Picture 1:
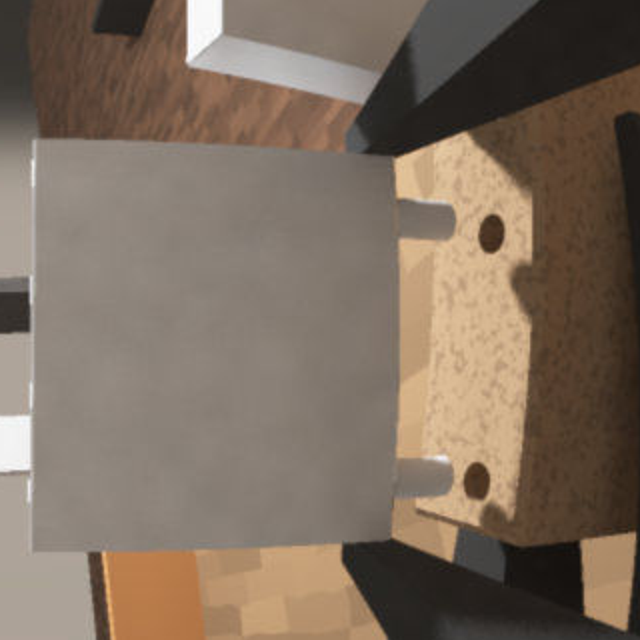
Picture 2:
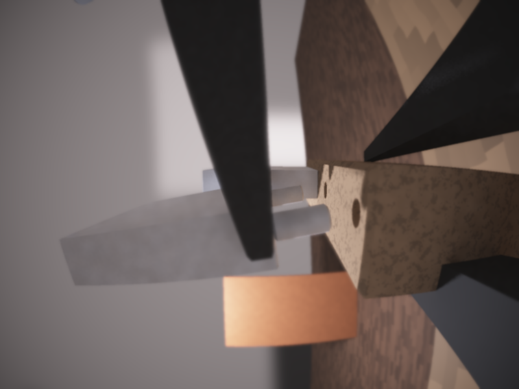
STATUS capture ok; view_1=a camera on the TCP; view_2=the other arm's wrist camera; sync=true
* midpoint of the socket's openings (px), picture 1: (487, 357)
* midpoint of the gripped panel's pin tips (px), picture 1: (451, 348)
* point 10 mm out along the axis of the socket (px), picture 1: (445, 353)
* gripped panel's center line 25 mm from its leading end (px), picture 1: (313, 347)
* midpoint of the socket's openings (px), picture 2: (336, 198)
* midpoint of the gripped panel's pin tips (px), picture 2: (312, 202)
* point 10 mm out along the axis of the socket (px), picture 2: (304, 198)
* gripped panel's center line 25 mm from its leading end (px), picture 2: (232, 215)
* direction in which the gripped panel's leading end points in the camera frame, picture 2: [0.98, -0.17, -0.05]
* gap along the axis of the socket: 8 mm
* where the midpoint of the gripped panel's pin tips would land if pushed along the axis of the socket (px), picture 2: (336, 202)
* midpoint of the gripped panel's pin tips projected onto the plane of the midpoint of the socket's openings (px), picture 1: (483, 352)
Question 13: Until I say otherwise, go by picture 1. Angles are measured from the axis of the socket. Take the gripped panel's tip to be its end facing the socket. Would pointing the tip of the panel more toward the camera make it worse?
Yes
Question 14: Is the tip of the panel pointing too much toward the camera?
Yes
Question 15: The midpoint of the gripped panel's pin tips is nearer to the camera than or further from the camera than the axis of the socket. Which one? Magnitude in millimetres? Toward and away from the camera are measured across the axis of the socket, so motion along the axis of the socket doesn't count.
further, 1 mm
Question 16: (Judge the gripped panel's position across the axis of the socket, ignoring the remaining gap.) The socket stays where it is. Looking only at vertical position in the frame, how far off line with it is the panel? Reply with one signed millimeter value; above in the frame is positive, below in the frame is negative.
+1 mm
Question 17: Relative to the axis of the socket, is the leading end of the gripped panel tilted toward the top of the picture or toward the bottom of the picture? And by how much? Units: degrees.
up, 4 degrees
